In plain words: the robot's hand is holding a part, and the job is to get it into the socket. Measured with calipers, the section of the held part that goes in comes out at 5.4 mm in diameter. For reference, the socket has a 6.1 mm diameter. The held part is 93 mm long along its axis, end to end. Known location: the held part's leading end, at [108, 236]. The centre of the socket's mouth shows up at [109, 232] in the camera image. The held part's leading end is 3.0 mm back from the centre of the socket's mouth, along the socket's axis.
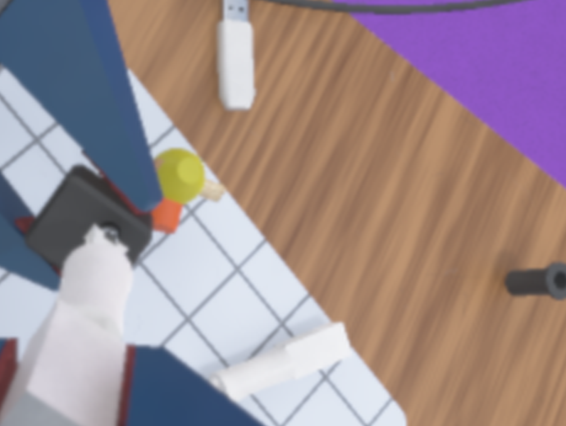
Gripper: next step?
It's lined up and straight, so push it straight in.
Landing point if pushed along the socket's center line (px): [109, 232]
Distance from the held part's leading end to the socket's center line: 0.0 mm
